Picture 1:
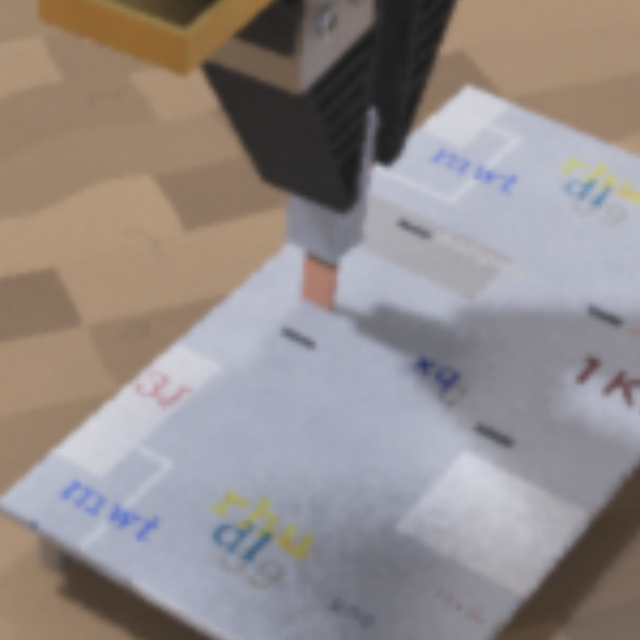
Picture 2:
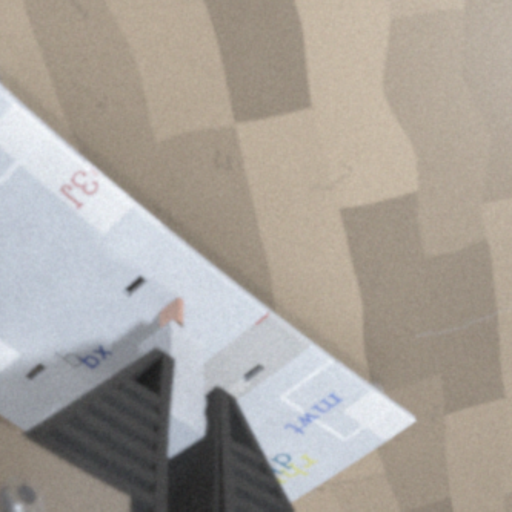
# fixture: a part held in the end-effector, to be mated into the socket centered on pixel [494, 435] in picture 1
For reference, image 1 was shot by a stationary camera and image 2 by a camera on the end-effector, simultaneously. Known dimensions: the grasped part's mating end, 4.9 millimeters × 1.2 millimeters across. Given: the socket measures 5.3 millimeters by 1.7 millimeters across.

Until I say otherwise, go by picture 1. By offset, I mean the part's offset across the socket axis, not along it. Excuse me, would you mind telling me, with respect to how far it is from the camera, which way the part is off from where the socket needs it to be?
Too far from the camera
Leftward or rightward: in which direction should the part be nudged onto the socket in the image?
Rightward
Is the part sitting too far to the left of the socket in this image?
Yes
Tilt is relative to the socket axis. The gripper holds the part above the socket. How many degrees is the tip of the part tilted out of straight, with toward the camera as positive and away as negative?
+2°
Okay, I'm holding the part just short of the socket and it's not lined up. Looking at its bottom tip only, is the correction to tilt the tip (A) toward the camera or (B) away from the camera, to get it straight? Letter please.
B
